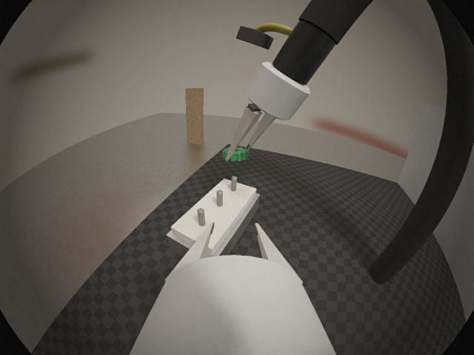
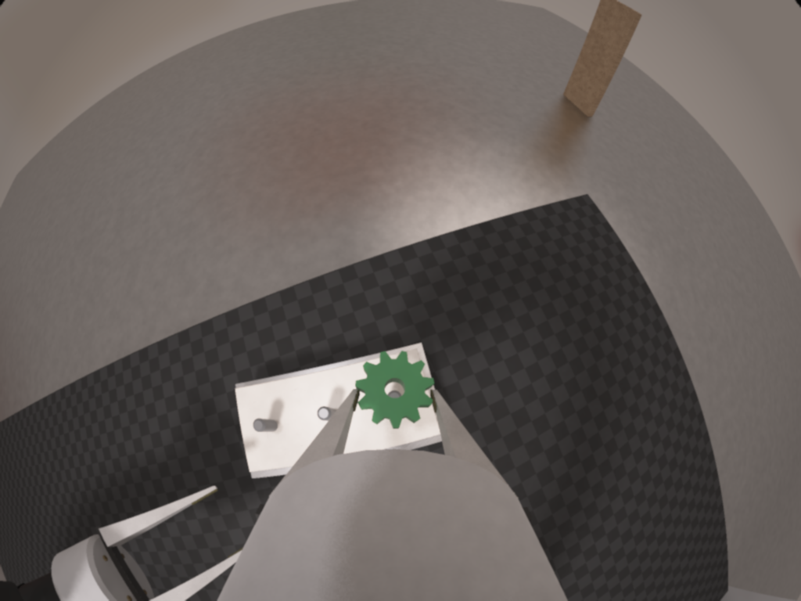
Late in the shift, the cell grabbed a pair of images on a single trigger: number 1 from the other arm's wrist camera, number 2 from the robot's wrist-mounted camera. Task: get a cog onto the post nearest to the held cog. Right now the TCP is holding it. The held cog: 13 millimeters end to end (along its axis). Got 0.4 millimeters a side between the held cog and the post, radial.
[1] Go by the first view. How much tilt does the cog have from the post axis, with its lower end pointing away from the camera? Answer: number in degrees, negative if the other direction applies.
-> -4

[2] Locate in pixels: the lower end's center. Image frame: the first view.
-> [235, 156]

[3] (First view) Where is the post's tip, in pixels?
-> [234, 176]

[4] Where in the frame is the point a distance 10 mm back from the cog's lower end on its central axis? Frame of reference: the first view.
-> [235, 151]

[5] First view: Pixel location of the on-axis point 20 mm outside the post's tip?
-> [234, 168]

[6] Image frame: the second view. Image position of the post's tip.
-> [394, 397]

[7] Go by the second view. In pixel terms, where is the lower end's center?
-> [394, 391]

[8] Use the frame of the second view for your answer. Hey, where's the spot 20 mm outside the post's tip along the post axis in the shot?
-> [394, 395]

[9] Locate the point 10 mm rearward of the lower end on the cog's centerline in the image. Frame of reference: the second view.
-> [394, 388]

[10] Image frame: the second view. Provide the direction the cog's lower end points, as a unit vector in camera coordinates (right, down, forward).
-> [-0.05, 0.44, 0.90]

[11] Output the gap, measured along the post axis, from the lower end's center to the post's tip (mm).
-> 45

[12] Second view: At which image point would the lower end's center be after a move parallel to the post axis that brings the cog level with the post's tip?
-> [393, 397]

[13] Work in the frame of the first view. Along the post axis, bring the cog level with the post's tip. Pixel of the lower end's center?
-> [234, 177]
